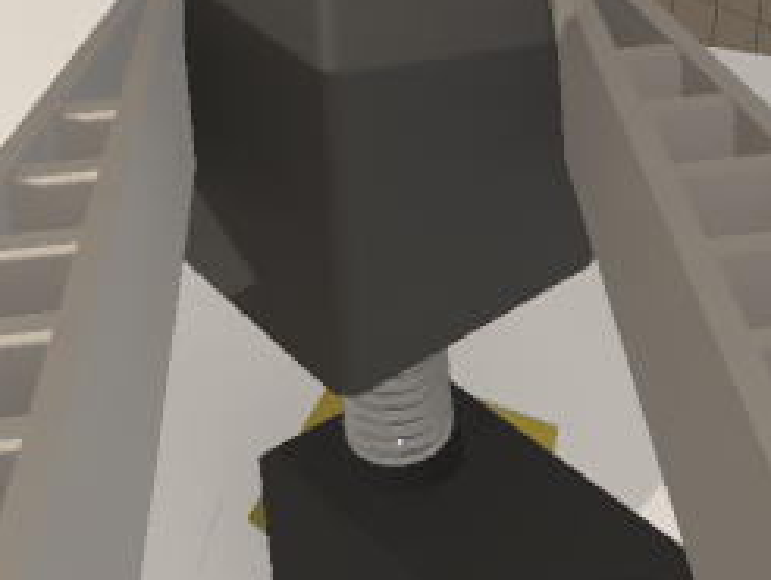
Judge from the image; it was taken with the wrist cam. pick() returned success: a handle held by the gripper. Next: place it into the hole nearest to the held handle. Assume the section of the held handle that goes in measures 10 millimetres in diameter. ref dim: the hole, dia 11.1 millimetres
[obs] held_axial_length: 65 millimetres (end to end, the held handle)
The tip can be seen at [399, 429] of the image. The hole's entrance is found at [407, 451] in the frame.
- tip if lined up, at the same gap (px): [406, 442]
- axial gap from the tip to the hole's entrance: 1 mm

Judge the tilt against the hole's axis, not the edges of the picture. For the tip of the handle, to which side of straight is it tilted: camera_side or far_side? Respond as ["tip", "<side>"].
["tip", "far_side"]

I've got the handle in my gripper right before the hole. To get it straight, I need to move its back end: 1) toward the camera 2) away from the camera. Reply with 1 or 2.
2
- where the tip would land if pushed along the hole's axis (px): [400, 437]

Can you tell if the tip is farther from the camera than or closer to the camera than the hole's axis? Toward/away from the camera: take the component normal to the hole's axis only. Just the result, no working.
farther

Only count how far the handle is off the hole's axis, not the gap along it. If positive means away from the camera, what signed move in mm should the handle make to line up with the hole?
-2 mm

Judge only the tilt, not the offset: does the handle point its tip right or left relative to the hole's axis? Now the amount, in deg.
0 degrees
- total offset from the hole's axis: 2 mm
